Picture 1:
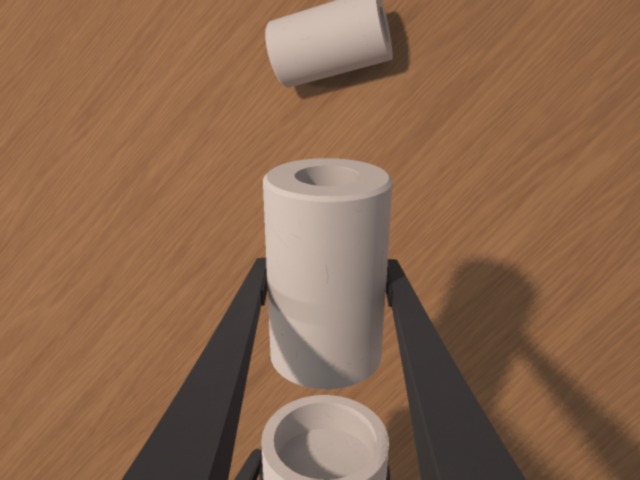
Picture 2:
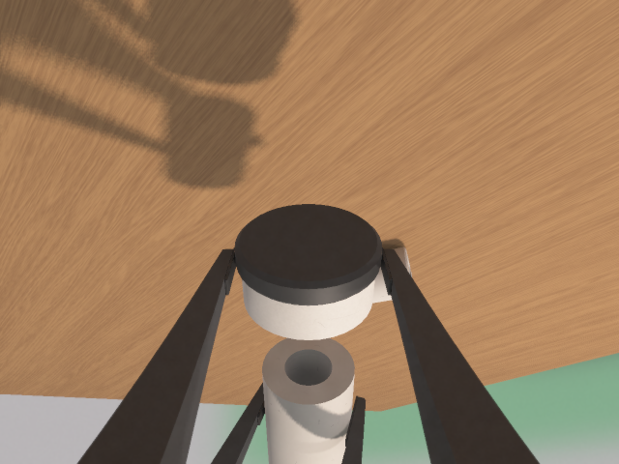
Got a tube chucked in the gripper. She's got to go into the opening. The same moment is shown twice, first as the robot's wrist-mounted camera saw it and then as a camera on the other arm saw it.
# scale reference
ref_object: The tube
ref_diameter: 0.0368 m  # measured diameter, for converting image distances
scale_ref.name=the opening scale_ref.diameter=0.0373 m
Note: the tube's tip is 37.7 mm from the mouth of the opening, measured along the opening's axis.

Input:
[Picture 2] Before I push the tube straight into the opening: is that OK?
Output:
Yes. It's lined up and straight, so push it straight in.
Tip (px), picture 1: [325, 352]
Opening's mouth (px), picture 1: [325, 437]
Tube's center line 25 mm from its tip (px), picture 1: [326, 287]
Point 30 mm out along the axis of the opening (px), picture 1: [325, 371]
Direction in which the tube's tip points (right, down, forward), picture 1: [0.00, 0.90, 0.43]
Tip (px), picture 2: [308, 366]
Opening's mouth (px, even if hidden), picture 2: [308, 294]
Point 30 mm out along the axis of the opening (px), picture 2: [308, 353]
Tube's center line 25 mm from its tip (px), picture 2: [308, 407]
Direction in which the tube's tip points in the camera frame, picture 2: [0.00, -0.83, -0.56]
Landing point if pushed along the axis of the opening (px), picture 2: [308, 293]
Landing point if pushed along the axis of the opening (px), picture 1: [325, 437]
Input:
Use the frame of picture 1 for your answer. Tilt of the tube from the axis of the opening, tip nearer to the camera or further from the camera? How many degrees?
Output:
0 degrees
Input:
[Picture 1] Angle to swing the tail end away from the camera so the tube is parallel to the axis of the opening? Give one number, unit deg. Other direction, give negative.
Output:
0
